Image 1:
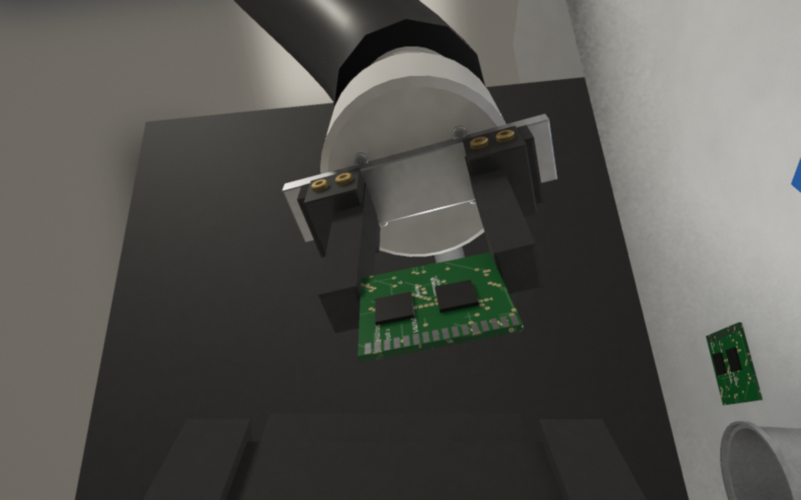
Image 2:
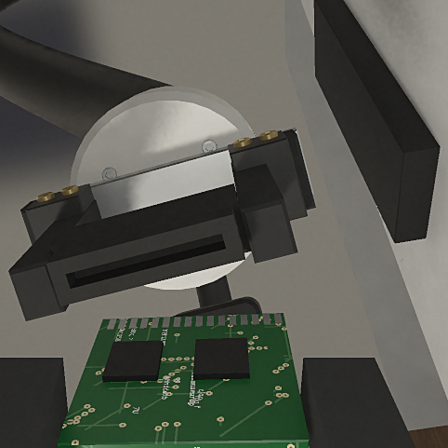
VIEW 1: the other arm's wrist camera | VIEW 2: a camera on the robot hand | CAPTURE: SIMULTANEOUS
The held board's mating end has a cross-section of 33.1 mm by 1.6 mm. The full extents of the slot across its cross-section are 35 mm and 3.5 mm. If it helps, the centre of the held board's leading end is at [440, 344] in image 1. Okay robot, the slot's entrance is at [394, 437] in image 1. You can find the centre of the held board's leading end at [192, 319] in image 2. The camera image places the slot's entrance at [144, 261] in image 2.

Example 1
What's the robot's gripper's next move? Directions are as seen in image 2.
Tilt the held board's tail end 4° closer to the camera, pivoting on its leading end. Twist it 12° counterclockwise, as seen from its tail end. Move the held board 11.3 mm left and 2.4 mm closer to the camera. Then guide it straight in.
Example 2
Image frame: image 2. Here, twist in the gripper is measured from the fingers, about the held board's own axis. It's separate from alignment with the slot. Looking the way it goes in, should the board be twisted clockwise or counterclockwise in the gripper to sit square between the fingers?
It should be twisted clockwise in the gripper.
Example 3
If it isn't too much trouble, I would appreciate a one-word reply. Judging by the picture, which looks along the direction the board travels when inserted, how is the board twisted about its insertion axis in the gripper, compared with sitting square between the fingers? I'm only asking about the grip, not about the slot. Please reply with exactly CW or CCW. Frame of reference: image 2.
CCW
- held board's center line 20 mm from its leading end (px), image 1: [430, 294]
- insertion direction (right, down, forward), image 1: [0.00, 0.36, -0.93]
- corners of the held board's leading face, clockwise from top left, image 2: [103, 318], [283, 312], [283, 320], [104, 326]
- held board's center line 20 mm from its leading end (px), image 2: [186, 384]
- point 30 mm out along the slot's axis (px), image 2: [125, 322]
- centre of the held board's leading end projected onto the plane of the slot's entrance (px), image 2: [194, 282]
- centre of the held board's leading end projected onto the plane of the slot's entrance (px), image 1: [449, 402]
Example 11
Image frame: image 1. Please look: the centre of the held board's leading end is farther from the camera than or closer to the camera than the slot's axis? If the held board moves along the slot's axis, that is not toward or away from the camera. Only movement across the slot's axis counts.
closer
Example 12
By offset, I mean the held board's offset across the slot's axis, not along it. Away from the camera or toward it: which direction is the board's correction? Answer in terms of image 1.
Away from the camera.
